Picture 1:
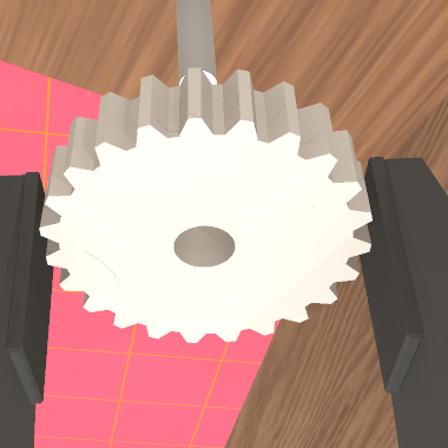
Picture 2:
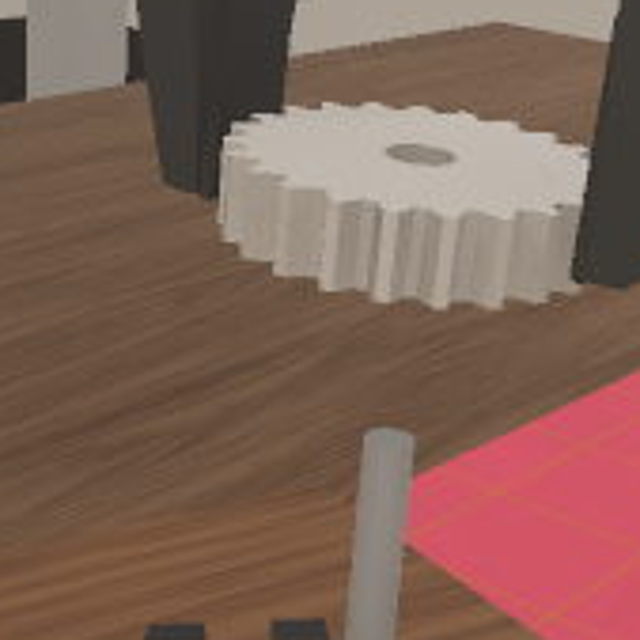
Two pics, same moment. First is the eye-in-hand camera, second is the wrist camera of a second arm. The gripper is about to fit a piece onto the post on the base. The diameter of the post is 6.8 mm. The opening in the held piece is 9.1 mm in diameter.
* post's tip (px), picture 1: (198, 85)
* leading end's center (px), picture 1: (203, 196)
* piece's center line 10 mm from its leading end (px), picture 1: (204, 244)
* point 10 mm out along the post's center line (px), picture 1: (200, 122)
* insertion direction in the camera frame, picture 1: [0.00, -0.76, 0.65]
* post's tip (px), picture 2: (389, 438)
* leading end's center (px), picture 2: (410, 237)
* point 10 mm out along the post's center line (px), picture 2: (396, 368)
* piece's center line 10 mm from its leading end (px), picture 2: (419, 159)
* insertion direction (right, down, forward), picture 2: [-0.08, 0.91, 0.41]
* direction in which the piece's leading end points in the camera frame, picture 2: [-0.09, 0.89, 0.44]
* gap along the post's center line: 27.9 mm
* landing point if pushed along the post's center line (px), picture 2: (389, 440)
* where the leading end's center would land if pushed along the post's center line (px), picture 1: (197, 84)
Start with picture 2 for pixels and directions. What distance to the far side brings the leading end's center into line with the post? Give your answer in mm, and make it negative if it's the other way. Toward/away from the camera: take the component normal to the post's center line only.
0.5
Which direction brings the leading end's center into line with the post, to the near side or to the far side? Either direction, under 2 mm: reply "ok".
ok
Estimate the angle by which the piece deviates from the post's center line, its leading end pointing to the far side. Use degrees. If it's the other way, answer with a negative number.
2.2
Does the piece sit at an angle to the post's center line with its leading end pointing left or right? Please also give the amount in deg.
1.0° left
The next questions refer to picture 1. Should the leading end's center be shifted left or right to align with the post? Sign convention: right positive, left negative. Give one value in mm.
0.2
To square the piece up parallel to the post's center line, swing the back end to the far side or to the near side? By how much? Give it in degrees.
1.6° to the far side
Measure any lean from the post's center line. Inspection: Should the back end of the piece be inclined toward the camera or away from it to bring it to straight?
The back end should be inclined 1.6° away from the camera.
